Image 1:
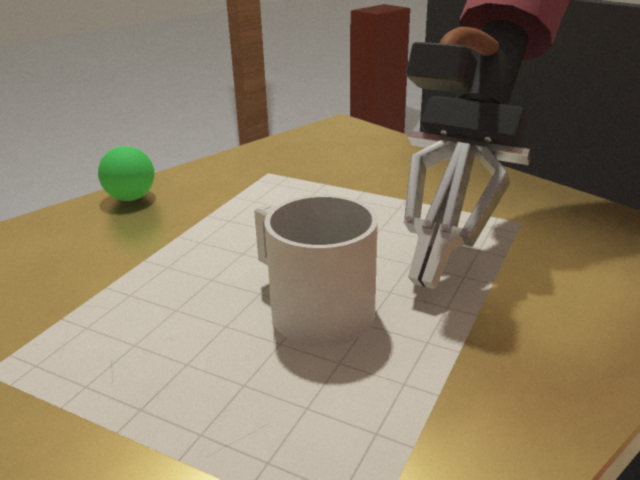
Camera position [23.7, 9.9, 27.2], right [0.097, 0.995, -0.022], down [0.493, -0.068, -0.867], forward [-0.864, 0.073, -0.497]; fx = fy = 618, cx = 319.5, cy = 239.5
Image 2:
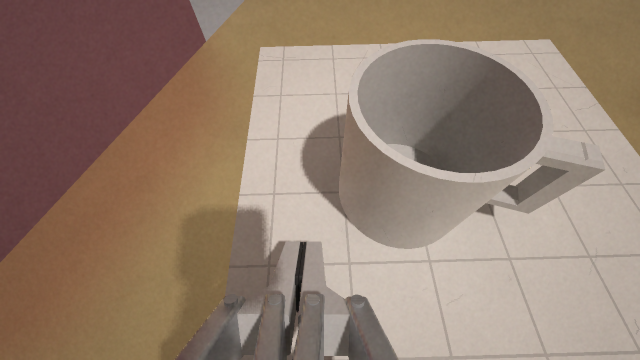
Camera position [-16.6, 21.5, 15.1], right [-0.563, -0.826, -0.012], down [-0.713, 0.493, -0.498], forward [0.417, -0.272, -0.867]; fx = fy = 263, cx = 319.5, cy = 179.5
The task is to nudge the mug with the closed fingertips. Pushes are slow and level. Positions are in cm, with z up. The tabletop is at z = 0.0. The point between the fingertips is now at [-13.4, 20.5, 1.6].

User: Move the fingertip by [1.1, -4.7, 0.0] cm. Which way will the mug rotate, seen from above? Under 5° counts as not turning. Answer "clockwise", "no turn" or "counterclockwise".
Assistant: clockwise
